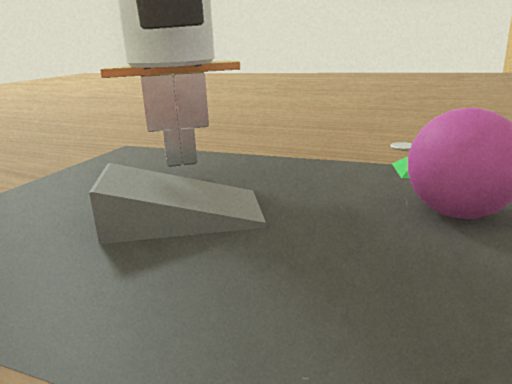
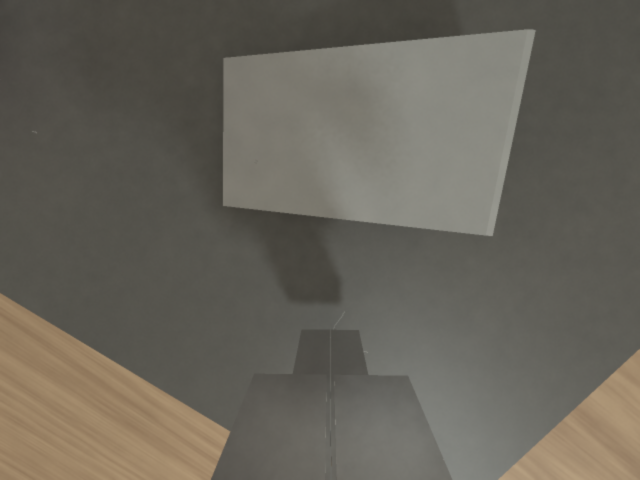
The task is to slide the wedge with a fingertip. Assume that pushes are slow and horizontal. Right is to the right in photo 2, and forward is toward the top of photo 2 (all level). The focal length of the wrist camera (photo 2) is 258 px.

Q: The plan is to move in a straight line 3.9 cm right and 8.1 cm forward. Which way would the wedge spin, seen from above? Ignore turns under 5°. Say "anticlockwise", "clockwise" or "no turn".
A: anticlockwise

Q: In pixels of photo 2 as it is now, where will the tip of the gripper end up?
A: [444, 127]

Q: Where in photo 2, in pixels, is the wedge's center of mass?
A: [378, 143]

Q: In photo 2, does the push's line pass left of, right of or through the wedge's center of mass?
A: Right of it

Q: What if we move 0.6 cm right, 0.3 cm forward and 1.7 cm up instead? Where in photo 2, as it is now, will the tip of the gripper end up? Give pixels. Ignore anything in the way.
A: [348, 358]

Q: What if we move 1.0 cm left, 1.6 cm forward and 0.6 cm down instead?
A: [306, 295]
